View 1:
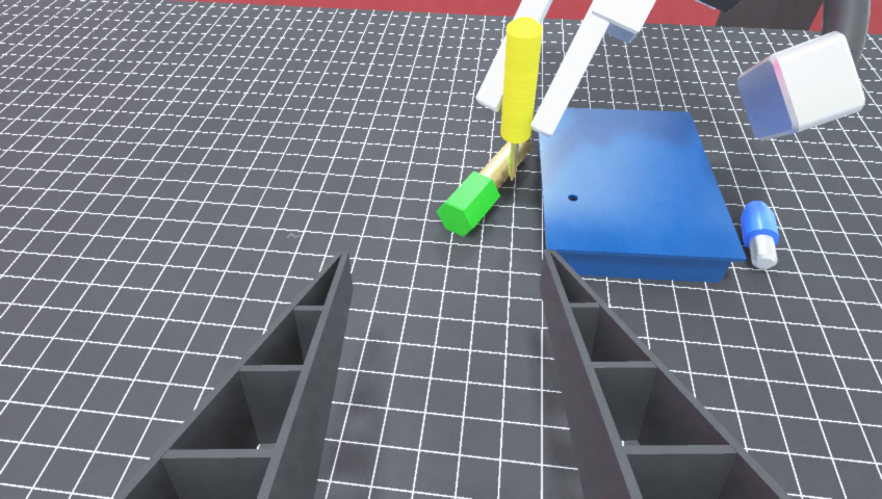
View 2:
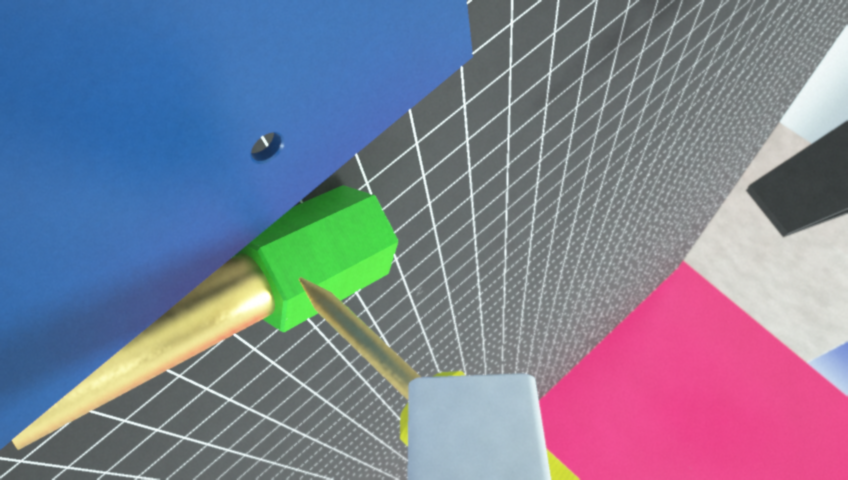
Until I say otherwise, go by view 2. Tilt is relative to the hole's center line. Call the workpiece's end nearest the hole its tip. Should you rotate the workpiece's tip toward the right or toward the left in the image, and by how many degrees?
Toward the right, 5°
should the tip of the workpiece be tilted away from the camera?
yes
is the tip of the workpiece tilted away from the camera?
no
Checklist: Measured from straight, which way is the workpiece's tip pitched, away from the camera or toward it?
The tip is pitched 2° toward the camera.
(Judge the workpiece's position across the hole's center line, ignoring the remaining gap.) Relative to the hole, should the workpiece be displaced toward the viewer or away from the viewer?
Toward the viewer
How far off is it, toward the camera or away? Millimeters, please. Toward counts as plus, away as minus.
-27 mm
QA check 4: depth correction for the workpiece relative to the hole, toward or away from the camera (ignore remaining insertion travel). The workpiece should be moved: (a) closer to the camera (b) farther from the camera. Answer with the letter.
a
